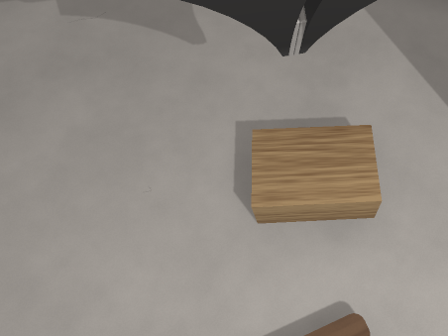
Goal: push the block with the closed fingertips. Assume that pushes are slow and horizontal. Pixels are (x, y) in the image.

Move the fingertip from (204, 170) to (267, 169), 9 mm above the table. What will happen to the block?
It slides along with almost no turn.
